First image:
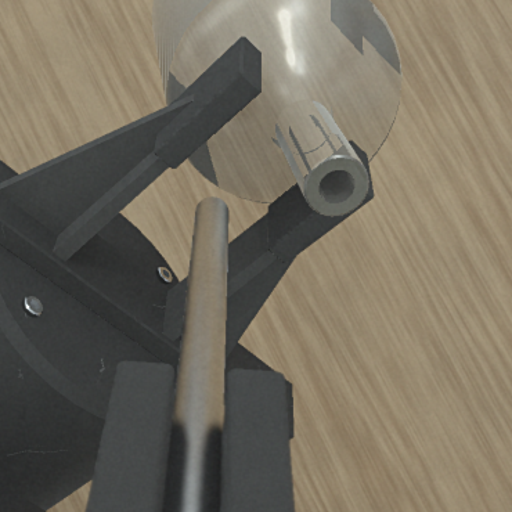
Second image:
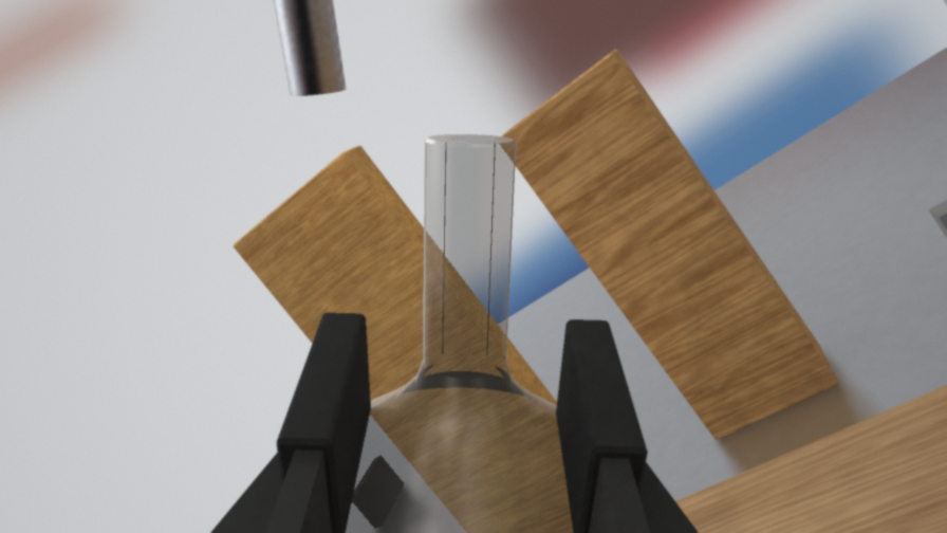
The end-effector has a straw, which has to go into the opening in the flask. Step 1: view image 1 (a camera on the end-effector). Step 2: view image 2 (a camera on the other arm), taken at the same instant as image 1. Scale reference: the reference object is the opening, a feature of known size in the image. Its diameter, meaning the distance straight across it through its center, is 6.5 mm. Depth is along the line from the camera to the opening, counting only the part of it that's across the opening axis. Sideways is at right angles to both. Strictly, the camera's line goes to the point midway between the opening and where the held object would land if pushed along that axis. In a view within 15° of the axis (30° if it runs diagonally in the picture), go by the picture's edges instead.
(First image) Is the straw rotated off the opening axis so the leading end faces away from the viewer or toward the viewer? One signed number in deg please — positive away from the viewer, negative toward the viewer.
+4
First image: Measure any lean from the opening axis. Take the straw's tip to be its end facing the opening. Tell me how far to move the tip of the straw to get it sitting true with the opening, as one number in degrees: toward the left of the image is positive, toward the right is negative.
6°
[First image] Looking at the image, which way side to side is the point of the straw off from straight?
Right
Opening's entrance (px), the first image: [336, 186]
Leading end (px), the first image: [212, 212]
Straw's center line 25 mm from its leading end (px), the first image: [207, 280]
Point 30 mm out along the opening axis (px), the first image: [381, 267]
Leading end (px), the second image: [318, 92]
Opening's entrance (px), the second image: [470, 138]
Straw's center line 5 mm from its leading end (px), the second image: [309, 41]
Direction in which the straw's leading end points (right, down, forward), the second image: [0.09, 0.93, 0.36]
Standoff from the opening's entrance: 6.0 mm
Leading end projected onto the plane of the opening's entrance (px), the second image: [320, 151]
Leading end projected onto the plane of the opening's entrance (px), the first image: [208, 197]
